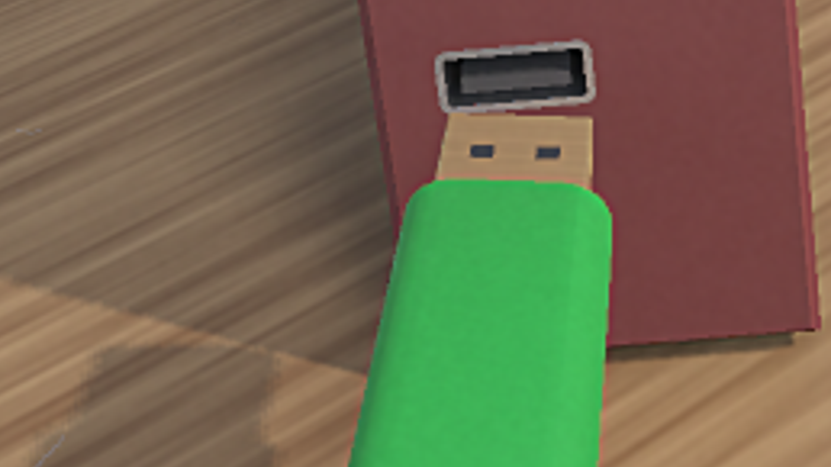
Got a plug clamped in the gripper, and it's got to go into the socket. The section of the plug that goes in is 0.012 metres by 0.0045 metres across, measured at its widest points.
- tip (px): [520, 137]
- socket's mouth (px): [515, 77]
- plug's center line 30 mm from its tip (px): [486, 375]
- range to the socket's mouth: 18.5 cm
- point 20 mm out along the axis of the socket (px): [508, 207]
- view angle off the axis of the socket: 30°
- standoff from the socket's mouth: 9 mm
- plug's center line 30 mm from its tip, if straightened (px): [510, 368]
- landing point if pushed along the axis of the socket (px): [523, 80]

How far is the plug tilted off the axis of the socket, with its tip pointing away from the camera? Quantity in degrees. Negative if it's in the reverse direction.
-1

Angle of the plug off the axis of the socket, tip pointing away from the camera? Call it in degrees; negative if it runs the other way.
-1

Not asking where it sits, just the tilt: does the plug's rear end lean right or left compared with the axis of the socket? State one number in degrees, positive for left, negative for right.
3

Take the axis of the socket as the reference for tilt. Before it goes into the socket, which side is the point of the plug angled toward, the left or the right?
It's angled toward the right.

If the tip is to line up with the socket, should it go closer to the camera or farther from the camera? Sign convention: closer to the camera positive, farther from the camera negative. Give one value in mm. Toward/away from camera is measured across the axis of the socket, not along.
0

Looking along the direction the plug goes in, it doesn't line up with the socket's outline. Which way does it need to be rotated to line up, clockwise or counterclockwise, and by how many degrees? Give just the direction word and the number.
counterclockwise 6

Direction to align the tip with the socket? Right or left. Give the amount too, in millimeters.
left, 1 mm

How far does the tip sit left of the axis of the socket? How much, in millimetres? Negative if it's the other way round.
-1

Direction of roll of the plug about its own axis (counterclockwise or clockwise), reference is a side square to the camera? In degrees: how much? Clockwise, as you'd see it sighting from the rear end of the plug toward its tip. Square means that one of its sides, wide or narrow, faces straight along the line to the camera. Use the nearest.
counterclockwise, 8°
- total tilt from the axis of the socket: 3°
